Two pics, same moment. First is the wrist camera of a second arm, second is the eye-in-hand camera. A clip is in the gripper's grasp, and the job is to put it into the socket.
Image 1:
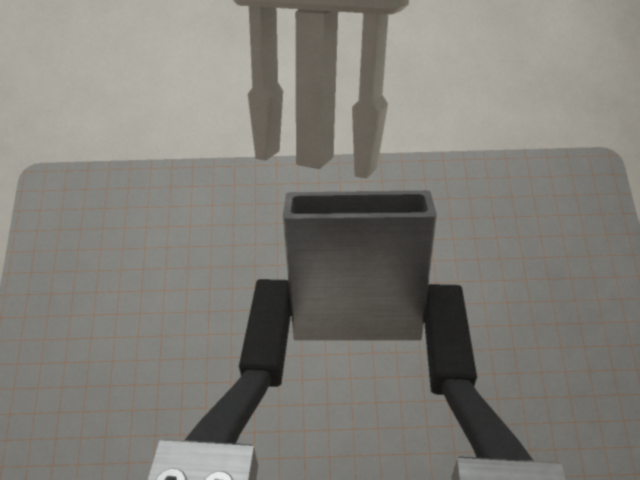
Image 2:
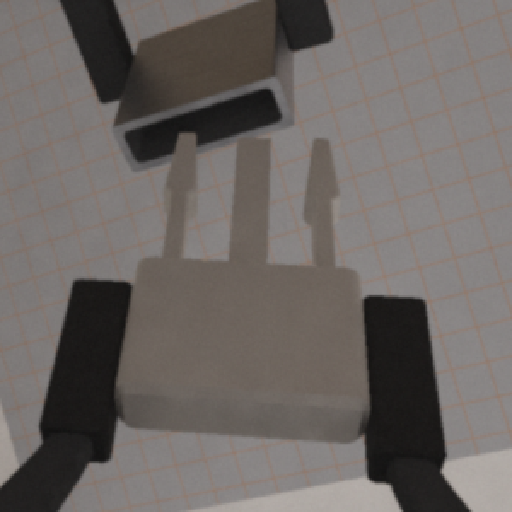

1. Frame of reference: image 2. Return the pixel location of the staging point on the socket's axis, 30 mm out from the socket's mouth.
(185, 233)
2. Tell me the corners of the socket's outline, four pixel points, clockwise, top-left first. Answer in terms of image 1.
(292, 195), (424, 193), (428, 212), (290, 214)
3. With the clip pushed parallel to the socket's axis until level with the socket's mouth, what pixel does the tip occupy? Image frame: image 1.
(316, 196)
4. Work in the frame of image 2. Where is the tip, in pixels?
(253, 151)
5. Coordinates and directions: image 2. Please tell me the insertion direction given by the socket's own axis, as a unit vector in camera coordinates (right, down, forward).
[0.10, -0.59, 0.80]
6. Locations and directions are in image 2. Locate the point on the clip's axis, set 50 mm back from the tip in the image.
(240, 412)
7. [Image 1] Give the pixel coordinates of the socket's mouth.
(358, 203)
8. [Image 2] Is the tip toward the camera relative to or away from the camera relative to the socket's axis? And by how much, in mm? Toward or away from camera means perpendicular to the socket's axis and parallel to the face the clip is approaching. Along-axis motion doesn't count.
Toward, 1.1 mm
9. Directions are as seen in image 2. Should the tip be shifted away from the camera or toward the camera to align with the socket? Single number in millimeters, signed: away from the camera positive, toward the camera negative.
1.1
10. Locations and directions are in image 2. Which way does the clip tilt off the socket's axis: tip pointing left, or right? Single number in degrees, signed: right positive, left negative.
-1
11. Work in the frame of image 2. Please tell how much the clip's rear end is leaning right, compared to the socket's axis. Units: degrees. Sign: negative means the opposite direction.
1
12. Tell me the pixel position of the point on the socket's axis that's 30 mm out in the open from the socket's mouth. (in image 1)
(360, 52)
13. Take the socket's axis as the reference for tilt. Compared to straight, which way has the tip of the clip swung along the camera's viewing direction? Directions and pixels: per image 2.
Toward the camera
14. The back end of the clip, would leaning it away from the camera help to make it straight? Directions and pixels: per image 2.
No
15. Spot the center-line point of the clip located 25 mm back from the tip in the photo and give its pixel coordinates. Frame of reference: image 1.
(316, 27)
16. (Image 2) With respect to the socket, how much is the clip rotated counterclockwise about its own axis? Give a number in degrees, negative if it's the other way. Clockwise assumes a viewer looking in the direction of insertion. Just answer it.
-22
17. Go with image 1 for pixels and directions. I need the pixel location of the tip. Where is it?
(315, 162)
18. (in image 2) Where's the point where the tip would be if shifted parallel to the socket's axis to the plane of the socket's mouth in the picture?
(254, 126)
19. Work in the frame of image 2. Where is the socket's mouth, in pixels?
(201, 126)
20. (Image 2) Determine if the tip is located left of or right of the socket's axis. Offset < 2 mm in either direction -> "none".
Right
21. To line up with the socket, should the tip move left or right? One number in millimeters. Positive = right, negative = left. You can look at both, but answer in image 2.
-8.9
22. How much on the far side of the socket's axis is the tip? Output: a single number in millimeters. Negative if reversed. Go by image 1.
2.9
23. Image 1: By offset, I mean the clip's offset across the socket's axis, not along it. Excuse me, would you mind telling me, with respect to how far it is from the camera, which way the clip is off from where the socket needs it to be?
Too far from the camera
